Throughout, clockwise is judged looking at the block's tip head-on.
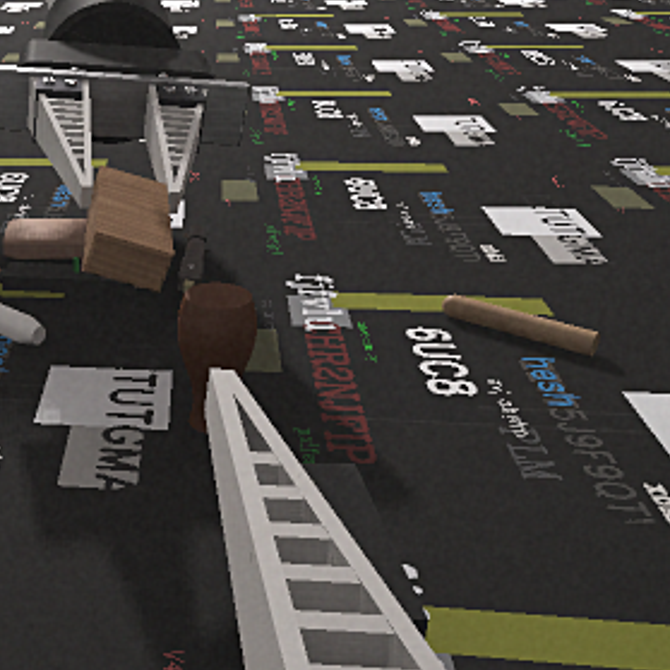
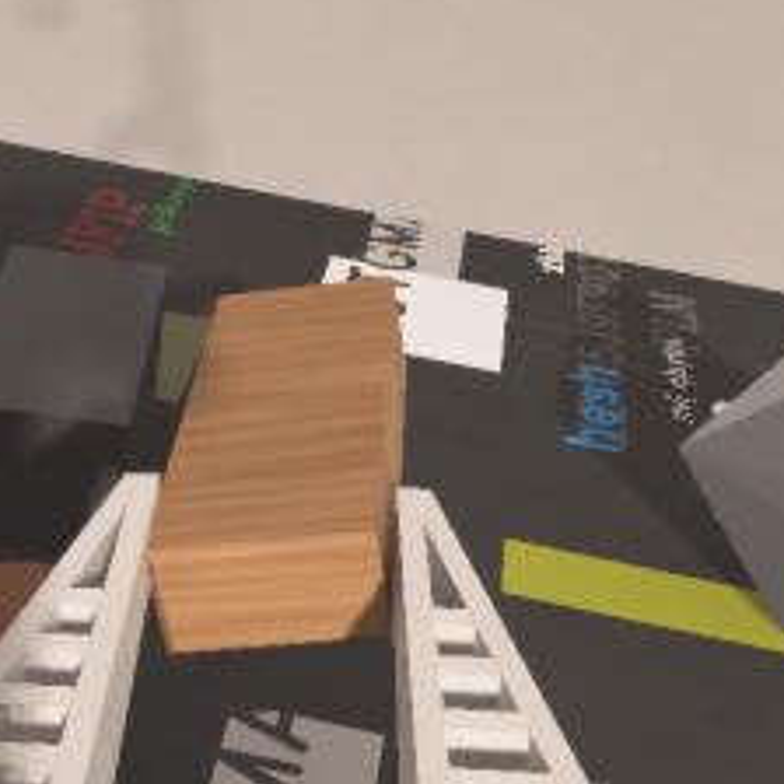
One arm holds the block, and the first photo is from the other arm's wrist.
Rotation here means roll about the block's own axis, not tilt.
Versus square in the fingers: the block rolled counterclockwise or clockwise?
Clockwise
